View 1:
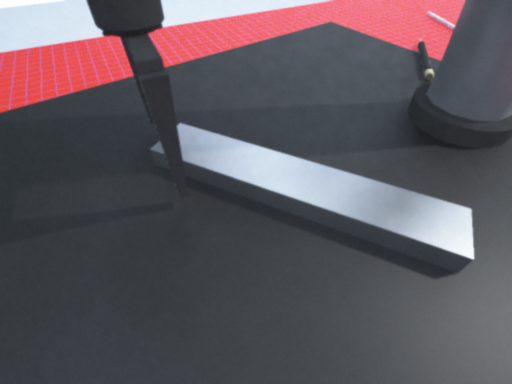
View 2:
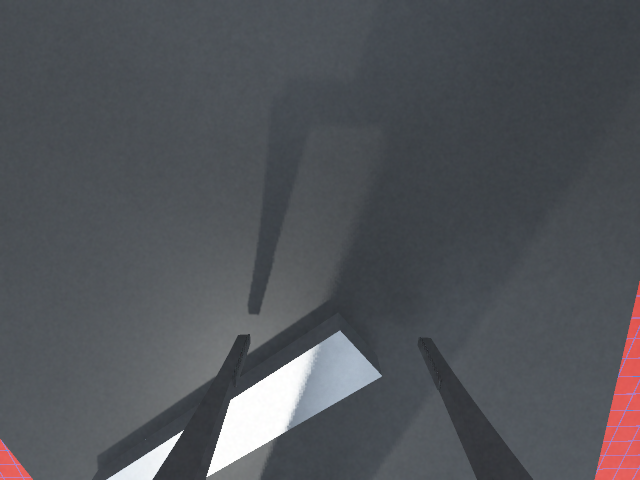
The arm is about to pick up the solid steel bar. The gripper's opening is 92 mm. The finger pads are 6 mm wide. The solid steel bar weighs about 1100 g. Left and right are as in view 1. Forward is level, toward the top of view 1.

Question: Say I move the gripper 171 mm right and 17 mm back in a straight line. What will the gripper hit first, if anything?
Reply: The solid steel bar
